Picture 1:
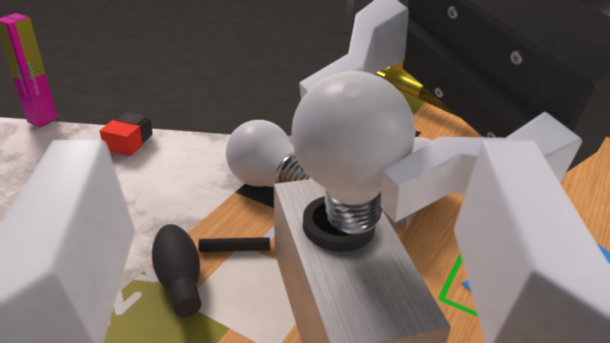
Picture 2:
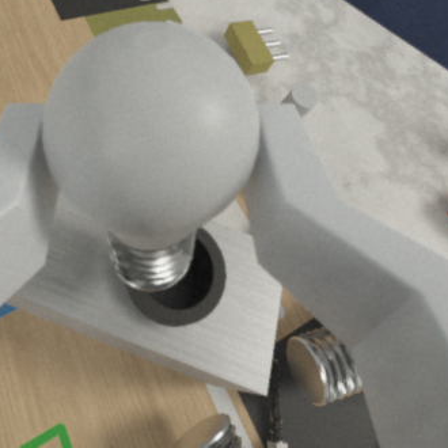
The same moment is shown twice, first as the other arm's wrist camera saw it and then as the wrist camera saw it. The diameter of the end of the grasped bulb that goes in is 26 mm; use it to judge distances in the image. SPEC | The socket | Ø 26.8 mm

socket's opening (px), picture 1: (339, 217)
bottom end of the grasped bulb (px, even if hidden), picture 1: (354, 210)
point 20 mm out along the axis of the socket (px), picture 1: (342, 185)
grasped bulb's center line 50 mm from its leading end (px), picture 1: (352, 141)
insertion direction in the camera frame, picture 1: [-0.03, 0.81, 0.58]
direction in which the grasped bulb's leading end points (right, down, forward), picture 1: [0.09, 0.59, 0.80]
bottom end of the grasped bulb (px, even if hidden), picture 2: (151, 252)
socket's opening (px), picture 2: (177, 268)
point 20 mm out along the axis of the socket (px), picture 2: (194, 255)
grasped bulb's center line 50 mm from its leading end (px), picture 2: (151, 145)
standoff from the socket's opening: 13.6 mm
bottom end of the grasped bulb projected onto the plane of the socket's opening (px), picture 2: (143, 261)
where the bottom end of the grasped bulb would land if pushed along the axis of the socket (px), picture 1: (351, 232)

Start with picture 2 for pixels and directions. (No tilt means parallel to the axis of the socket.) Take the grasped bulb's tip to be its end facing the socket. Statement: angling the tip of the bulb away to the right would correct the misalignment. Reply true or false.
false

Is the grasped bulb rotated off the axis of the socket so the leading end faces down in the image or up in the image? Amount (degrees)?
down, 15 deg

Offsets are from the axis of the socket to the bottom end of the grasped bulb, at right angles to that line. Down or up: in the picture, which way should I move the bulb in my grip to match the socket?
down

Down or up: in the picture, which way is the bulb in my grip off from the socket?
up

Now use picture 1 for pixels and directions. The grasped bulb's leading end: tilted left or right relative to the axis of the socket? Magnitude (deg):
right, 4 deg

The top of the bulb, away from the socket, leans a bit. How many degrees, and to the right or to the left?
4° to the left

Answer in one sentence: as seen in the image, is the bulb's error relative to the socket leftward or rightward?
Its error is rightward.

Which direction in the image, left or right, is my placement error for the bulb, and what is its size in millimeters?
Right, 6.6 mm
